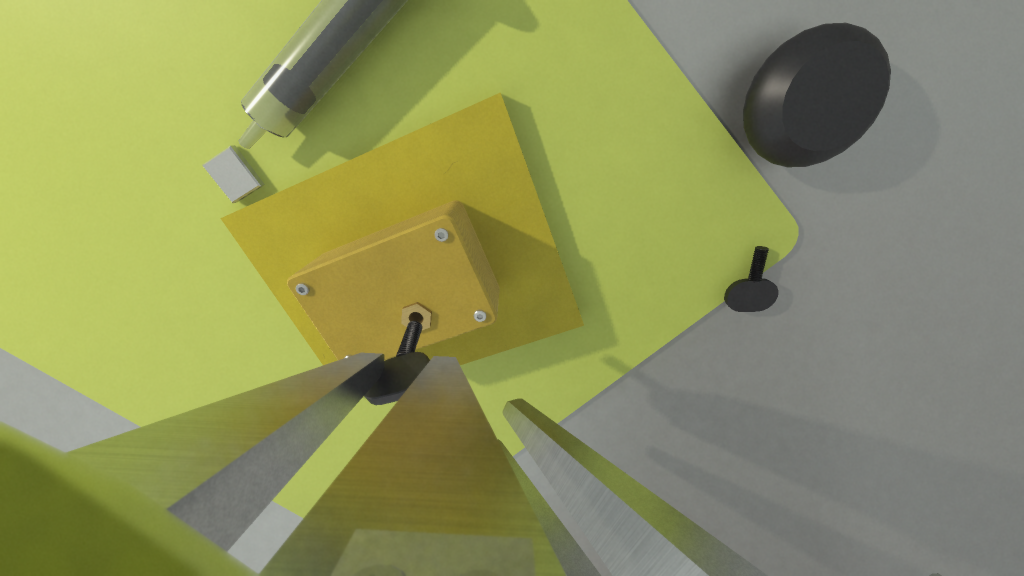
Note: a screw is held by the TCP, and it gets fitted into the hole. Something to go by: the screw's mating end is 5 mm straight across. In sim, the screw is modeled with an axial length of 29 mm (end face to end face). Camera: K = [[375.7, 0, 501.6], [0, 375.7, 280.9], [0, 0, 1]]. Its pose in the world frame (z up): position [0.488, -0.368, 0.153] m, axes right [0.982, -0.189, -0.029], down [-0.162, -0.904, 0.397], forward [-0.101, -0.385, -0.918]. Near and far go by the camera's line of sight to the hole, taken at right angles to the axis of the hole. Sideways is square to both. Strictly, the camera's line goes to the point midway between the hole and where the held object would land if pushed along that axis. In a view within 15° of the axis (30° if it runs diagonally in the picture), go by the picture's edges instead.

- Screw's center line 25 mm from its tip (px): (393, 387)
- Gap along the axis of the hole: 11 mm
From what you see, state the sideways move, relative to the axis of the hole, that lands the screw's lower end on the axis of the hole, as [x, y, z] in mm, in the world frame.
[-3.4, -2.9, 0.0]
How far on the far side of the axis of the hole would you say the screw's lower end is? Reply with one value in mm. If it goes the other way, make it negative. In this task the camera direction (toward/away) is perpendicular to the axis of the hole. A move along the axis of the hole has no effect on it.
-4
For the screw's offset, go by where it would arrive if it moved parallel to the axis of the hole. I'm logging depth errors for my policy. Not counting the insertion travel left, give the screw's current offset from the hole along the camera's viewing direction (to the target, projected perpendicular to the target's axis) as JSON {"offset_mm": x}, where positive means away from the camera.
{"offset_mm": -4}
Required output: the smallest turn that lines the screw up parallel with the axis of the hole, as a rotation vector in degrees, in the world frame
[-11, 3, 0]
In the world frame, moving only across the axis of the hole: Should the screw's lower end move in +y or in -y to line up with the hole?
-y
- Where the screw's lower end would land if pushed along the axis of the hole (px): (422, 309)
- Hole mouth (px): (416, 318)
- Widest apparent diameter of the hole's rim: 15 px
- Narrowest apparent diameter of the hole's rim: 13 px
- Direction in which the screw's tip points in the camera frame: [0.05, -0.58, 0.82]
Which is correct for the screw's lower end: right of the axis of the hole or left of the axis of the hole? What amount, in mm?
Right, 1 mm
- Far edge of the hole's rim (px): (413, 324)
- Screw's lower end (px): (415, 325)
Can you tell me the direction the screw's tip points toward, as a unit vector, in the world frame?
[0.06, 0.20, -0.98]
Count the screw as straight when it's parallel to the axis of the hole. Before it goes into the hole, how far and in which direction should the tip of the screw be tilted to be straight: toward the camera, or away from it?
11° away from the camera
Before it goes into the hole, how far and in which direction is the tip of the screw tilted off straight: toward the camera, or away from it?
11° toward the camera
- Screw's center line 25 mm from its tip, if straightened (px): (392, 372)
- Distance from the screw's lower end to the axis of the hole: 5 mm
